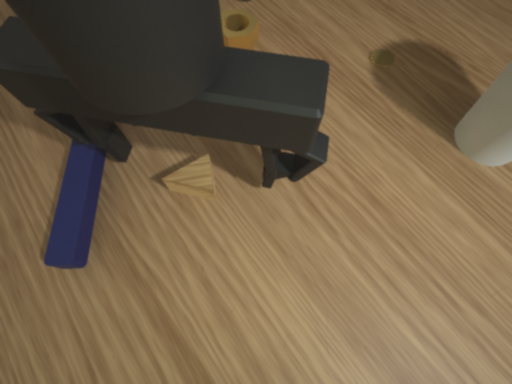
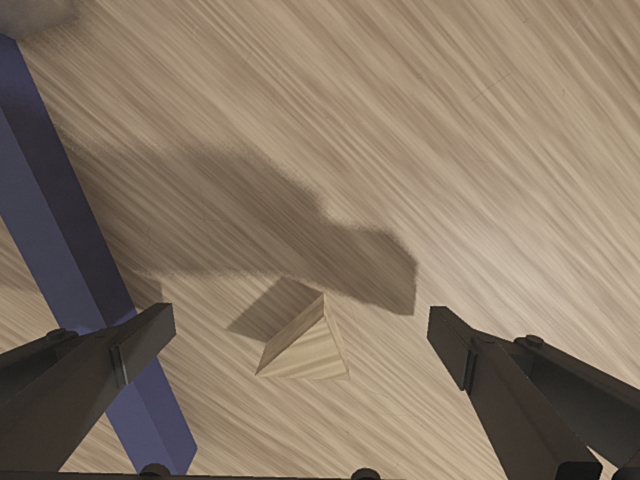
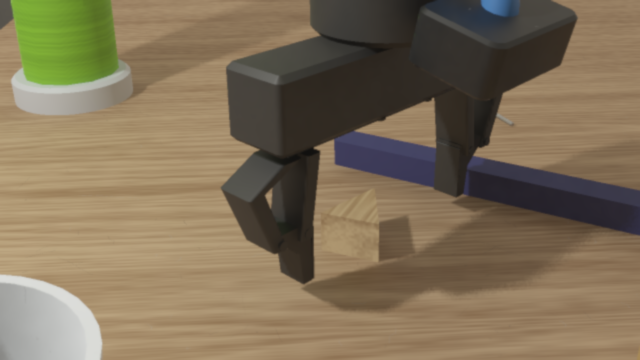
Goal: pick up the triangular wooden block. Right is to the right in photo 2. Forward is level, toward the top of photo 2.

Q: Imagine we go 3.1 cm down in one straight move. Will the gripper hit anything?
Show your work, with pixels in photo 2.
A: Path of the gripper's tip: [300, 320] to [305, 290]
Height above the table: 1.2 cm to -1.9 cm
After 1.2 cm, a finger hits the table at [184, 291].
Answer: Yes
